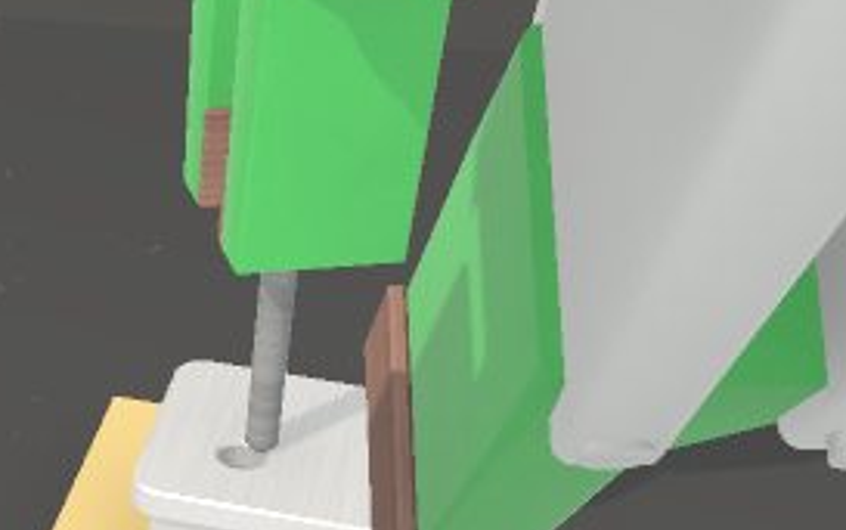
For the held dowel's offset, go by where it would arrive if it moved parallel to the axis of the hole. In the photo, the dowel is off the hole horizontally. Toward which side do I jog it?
The left side
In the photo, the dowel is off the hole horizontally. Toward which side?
The right side
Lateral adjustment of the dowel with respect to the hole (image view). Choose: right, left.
Left
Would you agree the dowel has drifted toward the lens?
No
